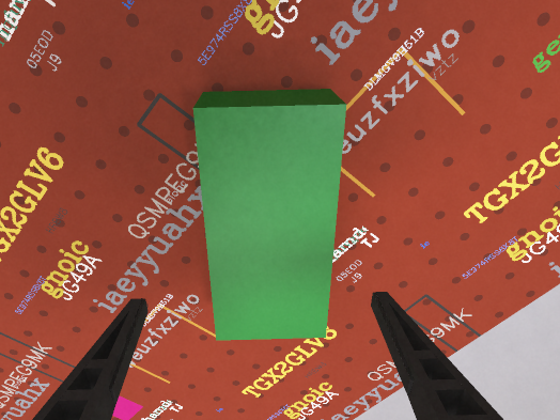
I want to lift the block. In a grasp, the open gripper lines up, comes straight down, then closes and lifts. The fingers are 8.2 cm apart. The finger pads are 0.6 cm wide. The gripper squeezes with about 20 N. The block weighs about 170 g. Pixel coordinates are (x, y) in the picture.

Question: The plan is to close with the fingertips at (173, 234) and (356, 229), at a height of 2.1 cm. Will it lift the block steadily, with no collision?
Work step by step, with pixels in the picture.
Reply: Way in: clear.
The fingers overlap it by 0.7 cm from their tips.
Width at the pads: 5.4 cm
Once gripped, the pads press on it head-on.
Weight: about 170 g
Center of mass: (269, 223), 0.1 cm horizontally from the middle of where it's gripped
The pads can hold that.
Answer: Yes.
